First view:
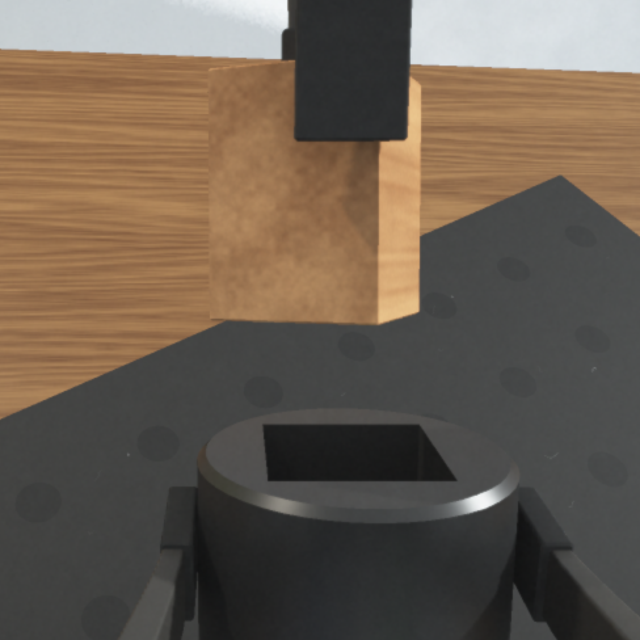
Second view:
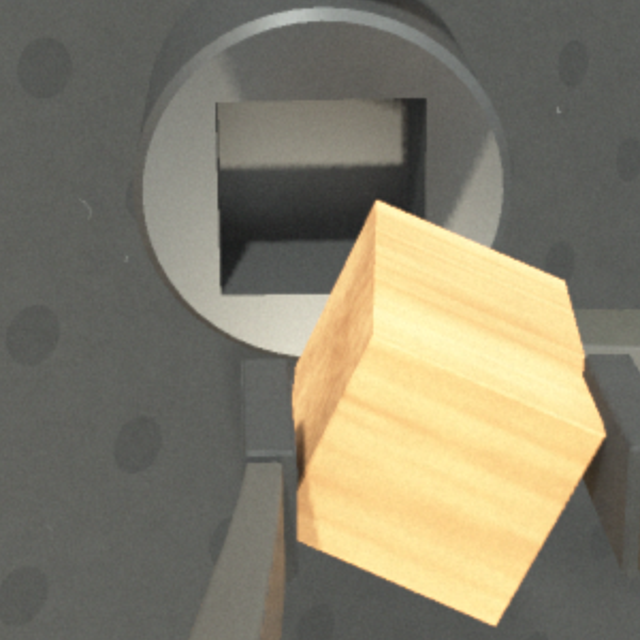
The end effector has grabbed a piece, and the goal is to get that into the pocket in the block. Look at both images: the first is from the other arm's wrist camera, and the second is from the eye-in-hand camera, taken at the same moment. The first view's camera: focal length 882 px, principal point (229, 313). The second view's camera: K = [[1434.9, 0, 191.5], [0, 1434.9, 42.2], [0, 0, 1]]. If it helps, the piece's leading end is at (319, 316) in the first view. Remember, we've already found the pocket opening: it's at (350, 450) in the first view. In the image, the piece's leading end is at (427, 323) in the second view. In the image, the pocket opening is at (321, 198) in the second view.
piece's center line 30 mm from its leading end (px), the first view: (319, 158)
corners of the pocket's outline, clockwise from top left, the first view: (262, 424), (419, 424), (458, 481), (267, 481)
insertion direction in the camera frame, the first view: [0.00, 0.98, 0.18]
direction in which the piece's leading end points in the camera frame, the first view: [0.00, 1.00, 0.07]
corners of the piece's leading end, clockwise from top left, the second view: (376, 199), (564, 280), (476, 442), (296, 364)
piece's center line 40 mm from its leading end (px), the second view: (434, 462)
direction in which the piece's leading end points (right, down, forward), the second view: [0.13, -0.27, 0.95]
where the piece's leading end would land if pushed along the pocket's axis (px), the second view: (404, 242)
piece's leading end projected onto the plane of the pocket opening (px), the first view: (316, 474)
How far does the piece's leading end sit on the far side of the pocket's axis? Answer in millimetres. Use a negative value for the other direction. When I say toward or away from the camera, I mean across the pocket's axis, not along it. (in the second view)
12
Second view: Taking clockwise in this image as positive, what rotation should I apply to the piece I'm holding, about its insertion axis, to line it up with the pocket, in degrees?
-24°
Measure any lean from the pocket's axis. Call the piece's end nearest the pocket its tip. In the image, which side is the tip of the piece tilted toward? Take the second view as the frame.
Right
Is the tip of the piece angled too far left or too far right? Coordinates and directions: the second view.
Too far right
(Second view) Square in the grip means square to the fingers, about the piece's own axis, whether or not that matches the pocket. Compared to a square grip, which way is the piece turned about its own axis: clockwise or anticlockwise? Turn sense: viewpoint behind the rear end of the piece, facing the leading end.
clockwise
